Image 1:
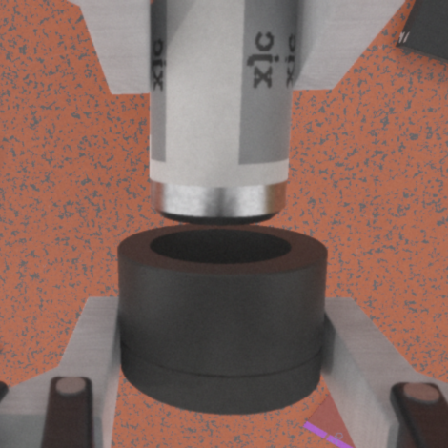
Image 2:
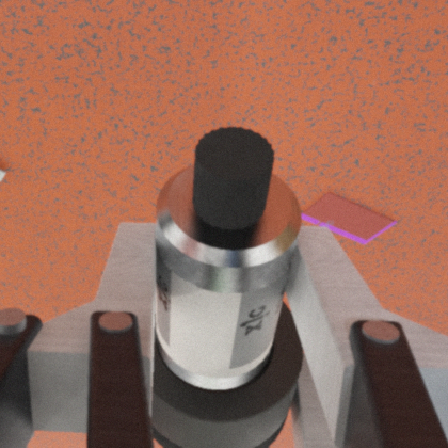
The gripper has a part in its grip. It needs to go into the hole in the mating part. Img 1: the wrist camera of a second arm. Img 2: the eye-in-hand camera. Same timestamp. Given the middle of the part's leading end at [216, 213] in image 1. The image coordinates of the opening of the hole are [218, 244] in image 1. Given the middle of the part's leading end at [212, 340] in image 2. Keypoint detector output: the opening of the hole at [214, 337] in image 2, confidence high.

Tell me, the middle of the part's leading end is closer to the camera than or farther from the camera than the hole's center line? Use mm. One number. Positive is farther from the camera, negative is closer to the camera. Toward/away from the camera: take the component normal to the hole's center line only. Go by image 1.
-5
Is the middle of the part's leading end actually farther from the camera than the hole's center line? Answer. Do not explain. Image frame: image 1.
No
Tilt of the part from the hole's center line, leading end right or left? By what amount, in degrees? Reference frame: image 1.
1 degree left
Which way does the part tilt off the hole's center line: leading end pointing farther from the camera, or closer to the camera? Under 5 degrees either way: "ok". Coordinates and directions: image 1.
ok
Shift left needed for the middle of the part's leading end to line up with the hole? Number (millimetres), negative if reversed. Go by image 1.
-1
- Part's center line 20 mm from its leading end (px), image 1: [219, 107]
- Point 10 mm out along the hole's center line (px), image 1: [219, 196]
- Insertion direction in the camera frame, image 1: [0.04, 0.97, 0.24]
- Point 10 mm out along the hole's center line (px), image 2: [216, 315]
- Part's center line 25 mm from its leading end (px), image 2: [219, 277]
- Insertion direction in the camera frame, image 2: [0.09, 0.69, 0.72]
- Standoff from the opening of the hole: 8 mm
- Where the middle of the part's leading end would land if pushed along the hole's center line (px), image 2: [210, 357]
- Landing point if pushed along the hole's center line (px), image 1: [215, 251]
